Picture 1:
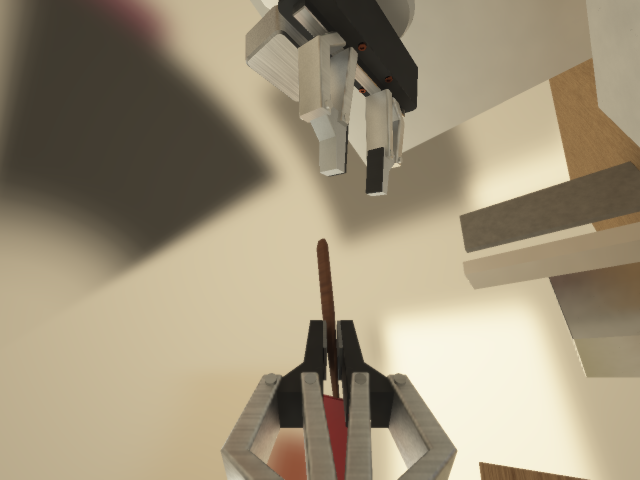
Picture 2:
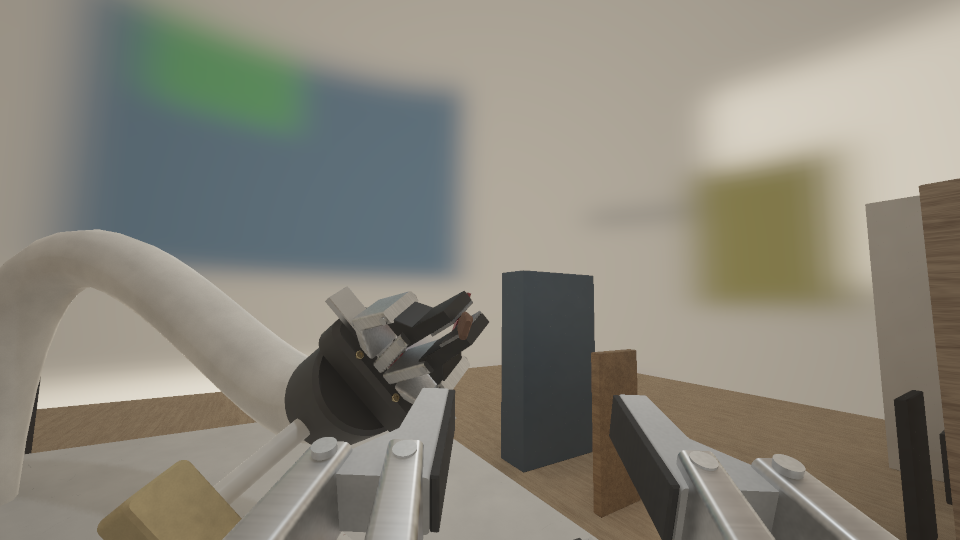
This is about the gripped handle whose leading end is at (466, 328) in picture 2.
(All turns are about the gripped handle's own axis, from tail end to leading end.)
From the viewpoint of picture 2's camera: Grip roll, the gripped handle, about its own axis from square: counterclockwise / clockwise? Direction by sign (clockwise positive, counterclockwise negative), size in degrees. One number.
-32

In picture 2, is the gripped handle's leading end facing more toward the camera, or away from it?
Toward

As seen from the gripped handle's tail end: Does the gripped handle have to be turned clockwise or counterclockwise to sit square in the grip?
Counterclockwise

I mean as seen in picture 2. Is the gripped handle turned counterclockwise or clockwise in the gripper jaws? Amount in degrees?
32 degrees counterclockwise

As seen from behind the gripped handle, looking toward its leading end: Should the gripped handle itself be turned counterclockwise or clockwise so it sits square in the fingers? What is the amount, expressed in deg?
32 degrees counterclockwise
